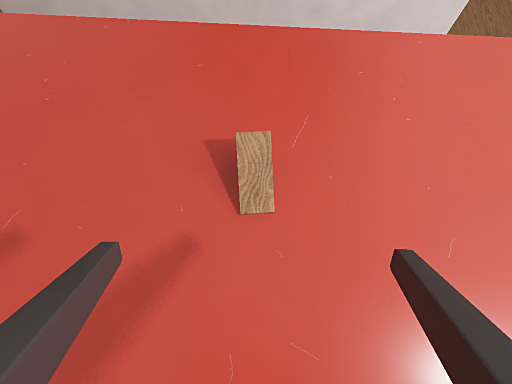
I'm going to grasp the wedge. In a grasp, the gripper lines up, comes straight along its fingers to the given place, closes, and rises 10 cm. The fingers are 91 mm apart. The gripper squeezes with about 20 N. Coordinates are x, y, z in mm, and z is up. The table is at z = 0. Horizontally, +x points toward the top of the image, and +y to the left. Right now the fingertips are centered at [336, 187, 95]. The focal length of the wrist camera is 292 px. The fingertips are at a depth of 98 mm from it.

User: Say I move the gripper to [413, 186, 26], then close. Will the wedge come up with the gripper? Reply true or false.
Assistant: false

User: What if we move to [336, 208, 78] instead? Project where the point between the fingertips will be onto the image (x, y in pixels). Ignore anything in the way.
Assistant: [200, 263]

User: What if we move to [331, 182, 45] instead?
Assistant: [265, 287]

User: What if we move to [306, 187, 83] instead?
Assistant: [255, 353]

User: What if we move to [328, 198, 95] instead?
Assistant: [222, 279]
